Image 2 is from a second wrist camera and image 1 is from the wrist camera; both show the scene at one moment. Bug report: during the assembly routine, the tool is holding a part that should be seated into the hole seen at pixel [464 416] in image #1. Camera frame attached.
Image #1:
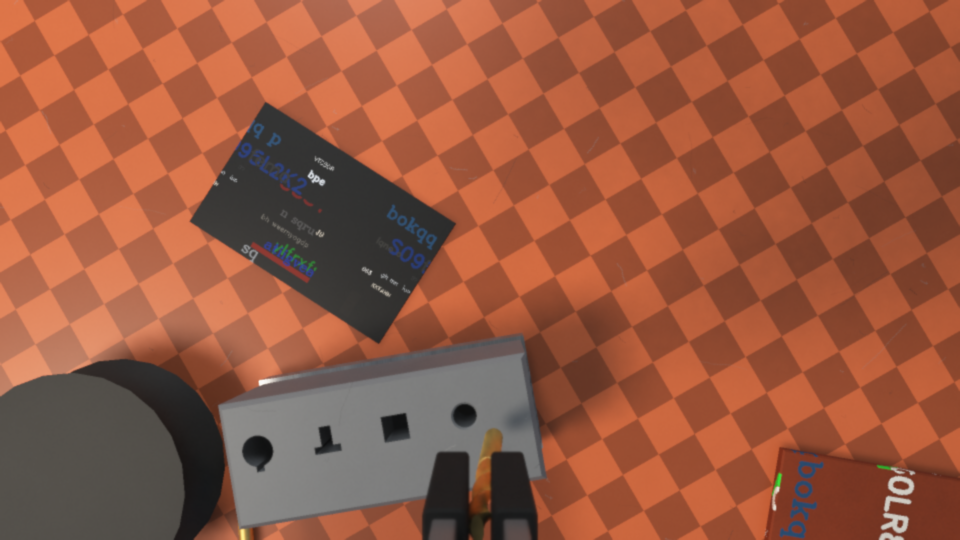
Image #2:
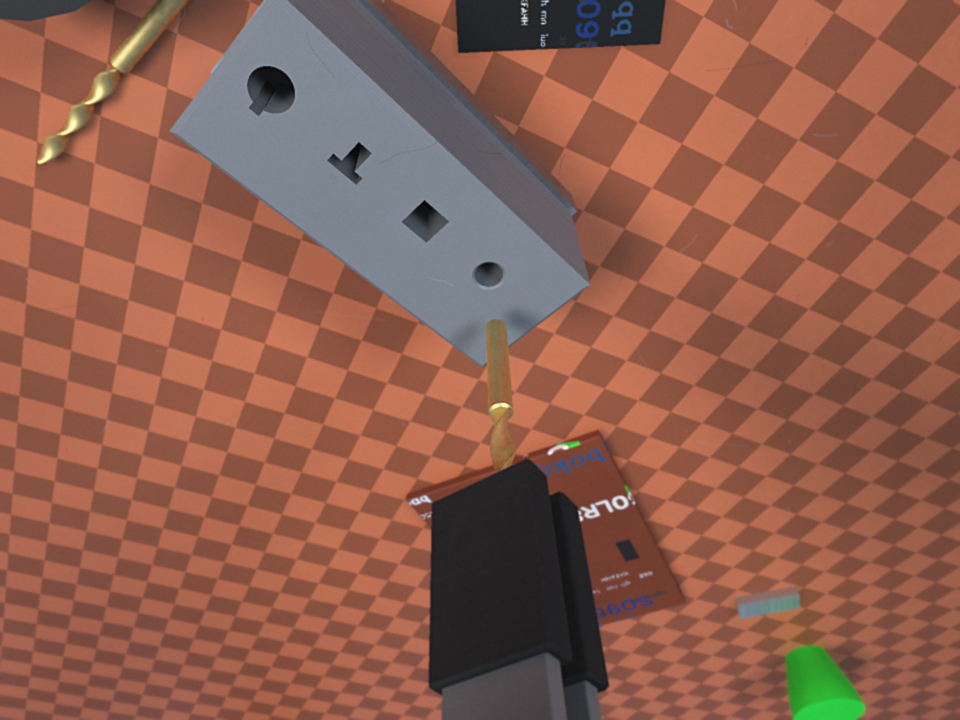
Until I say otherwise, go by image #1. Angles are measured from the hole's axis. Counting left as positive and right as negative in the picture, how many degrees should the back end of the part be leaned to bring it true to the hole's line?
-2°
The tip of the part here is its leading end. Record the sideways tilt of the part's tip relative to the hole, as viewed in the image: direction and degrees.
Right, 2°
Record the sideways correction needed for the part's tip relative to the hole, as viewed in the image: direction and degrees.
Left, 2°
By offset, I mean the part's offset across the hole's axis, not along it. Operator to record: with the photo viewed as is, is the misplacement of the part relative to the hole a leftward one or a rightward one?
Rightward
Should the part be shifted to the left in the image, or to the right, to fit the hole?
It should be shifted to the left.
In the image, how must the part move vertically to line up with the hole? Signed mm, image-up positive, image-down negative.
+4 mm
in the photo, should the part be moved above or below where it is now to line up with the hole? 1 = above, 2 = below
1
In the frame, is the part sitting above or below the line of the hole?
Below
